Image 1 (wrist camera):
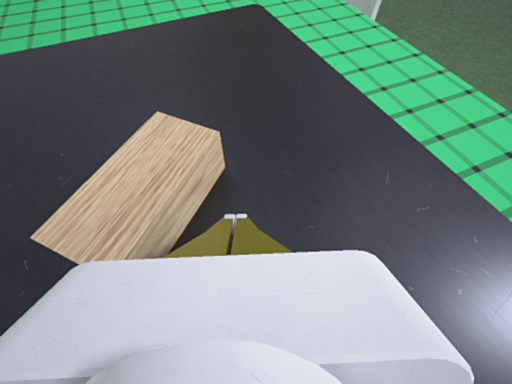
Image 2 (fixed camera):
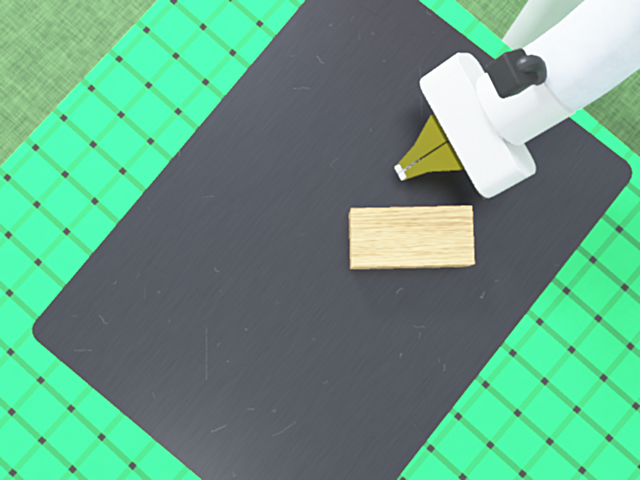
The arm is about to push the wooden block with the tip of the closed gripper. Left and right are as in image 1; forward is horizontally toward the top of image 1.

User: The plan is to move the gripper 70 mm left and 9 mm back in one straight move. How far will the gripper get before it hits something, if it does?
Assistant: About 34 mm

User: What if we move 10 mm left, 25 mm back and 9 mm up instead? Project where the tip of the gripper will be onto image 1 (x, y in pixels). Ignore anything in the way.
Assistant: (216, 257)

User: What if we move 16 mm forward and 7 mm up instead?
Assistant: (236, 200)

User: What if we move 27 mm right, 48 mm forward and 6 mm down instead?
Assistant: (273, 174)
